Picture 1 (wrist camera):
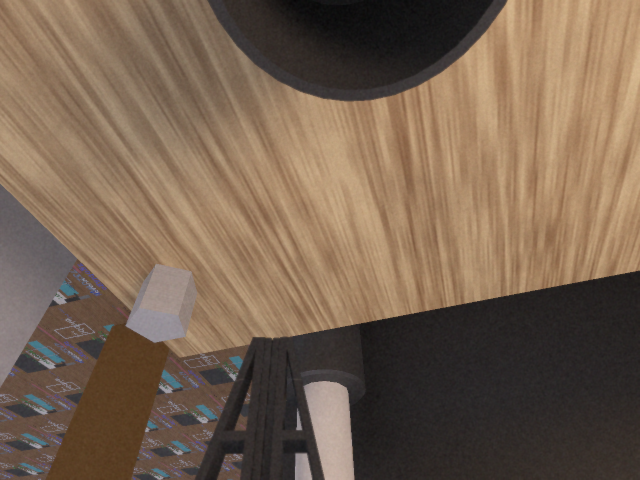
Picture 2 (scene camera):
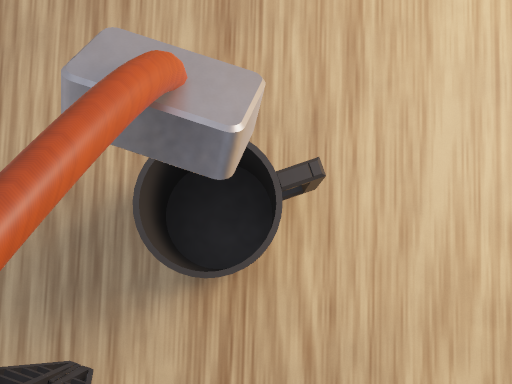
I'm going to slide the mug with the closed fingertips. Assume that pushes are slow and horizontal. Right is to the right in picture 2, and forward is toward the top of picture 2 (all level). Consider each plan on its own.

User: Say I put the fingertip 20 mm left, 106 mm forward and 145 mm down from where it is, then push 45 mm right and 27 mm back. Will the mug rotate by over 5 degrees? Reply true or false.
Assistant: true

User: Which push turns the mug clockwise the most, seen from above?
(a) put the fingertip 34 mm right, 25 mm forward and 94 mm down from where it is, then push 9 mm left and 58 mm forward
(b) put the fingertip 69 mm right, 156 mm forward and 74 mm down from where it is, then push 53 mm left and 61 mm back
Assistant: (a)

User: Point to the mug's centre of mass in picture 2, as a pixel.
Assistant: (224, 207)

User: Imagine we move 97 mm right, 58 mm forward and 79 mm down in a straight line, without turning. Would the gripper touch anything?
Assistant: Yes.
